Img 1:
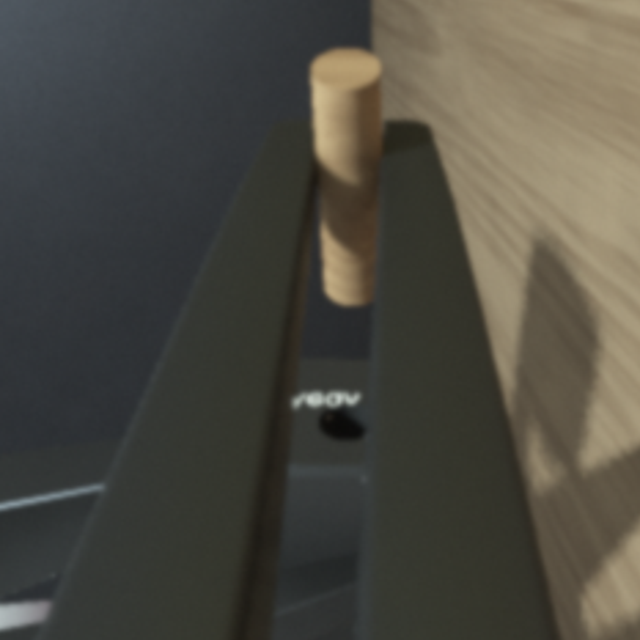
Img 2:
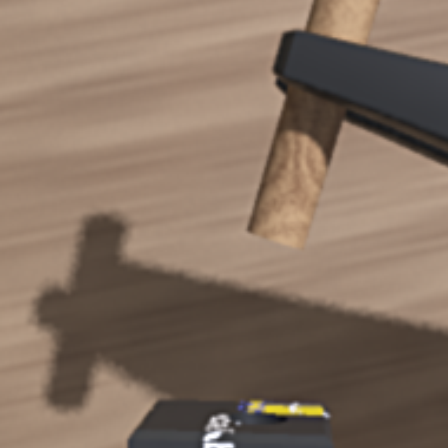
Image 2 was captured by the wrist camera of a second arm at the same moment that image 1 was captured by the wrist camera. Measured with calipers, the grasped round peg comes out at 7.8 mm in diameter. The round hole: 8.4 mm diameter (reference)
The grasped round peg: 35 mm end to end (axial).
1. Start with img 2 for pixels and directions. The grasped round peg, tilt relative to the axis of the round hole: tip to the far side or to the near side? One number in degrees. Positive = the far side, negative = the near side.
1

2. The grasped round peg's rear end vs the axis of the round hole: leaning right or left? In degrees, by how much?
right, 16°
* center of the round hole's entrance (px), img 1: [347, 421]
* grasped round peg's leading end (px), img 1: [354, 283]
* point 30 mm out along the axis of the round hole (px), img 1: [345, 232]
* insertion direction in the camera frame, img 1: [-0.01, 0.94, 0.35]
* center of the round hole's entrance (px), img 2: [257, 417]
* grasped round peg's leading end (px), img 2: [275, 240]
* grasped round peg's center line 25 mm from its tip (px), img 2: [334, 40]
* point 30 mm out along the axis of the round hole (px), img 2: [262, 187]
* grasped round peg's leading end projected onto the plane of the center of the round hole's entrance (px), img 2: [270, 416]
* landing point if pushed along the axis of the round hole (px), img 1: [356, 429]

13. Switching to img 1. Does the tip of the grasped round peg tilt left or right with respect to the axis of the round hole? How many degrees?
right, 1°
